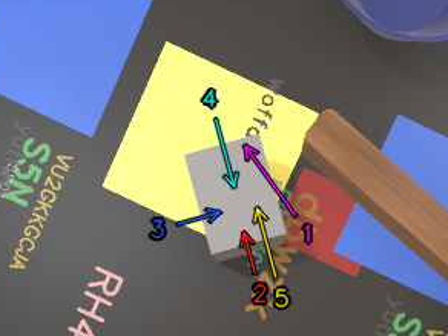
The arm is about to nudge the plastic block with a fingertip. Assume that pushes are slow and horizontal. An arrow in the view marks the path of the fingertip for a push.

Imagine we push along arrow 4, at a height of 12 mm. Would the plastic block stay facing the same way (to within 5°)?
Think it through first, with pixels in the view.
The push goes from (215, 119) to (234, 186).
In the view, it goes mostly down.
The center of mass is at (236, 202).
The push's line passes through the center of mass.
Pushing down, through the center of mass, slides it with almost no turn.
Answer: Yes.
